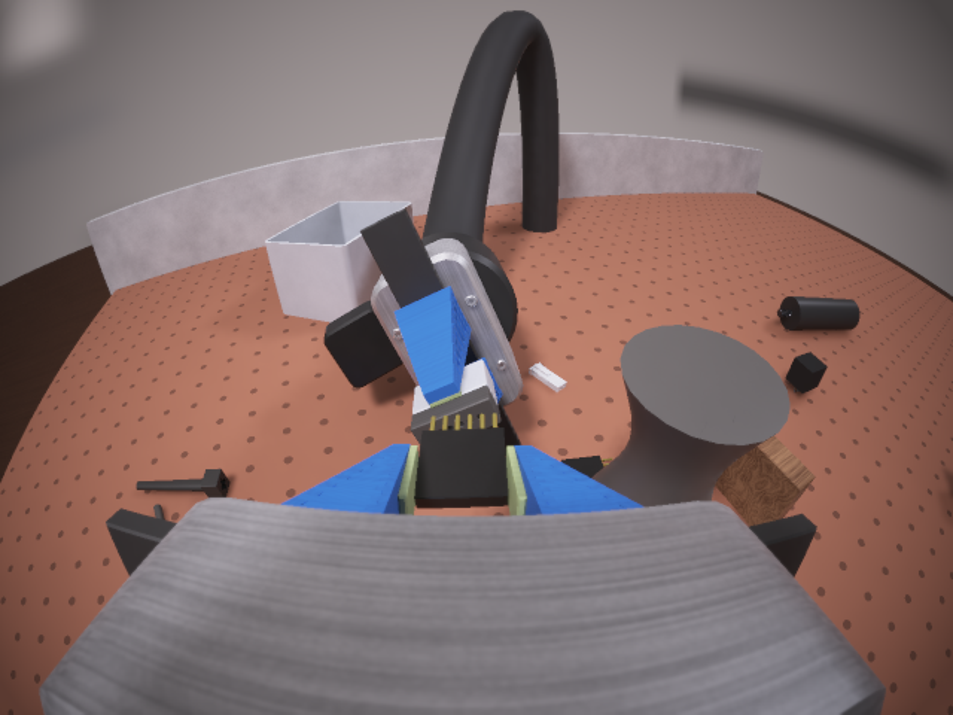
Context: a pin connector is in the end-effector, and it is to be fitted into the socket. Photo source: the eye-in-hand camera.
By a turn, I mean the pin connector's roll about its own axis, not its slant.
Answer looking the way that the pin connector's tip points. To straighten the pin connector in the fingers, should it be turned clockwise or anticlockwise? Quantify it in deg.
5 degrees clockwise
